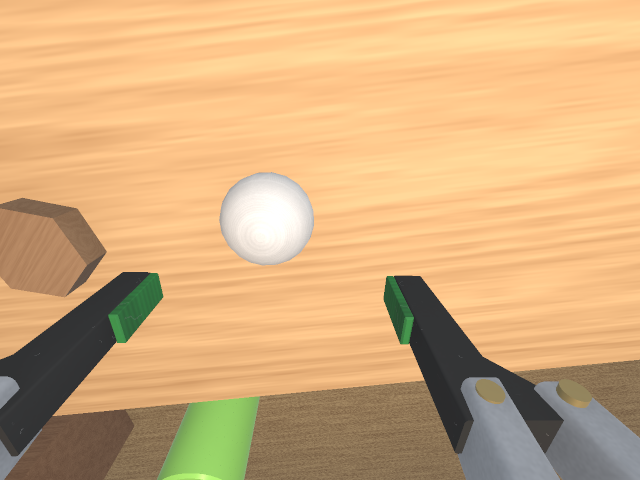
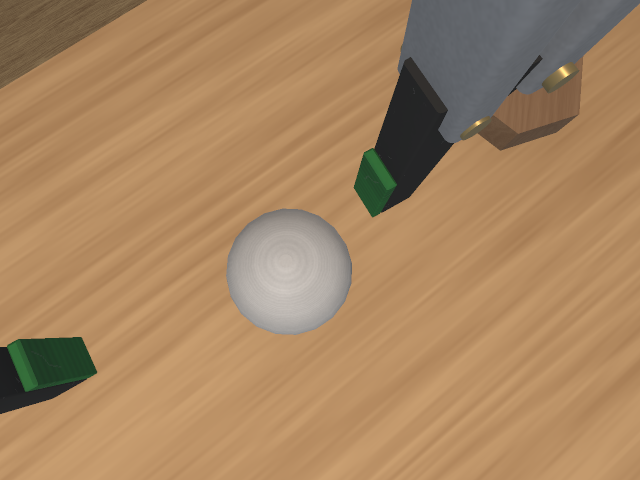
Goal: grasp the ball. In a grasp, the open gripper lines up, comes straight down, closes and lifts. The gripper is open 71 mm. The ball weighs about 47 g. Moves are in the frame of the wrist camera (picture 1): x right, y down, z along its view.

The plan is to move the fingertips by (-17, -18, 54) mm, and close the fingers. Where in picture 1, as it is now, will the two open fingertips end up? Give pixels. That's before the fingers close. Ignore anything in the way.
(186, 233) and (327, 235)

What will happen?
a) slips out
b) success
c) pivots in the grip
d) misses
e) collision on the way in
a

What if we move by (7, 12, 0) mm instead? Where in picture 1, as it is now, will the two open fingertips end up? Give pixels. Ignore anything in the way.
(182, 322) and (404, 324)

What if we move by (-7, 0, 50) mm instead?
(204, 268) and (348, 270)

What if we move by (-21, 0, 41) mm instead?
(164, 270) and (319, 272)

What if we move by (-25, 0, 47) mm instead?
(163, 269) and (310, 271)

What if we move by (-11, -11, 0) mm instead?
(128, 250) and (351, 254)

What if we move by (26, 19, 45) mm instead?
(269, 310) and (417, 311)

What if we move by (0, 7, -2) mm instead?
(157, 308) and (385, 310)

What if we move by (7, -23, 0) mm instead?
(184, 212) and (406, 217)
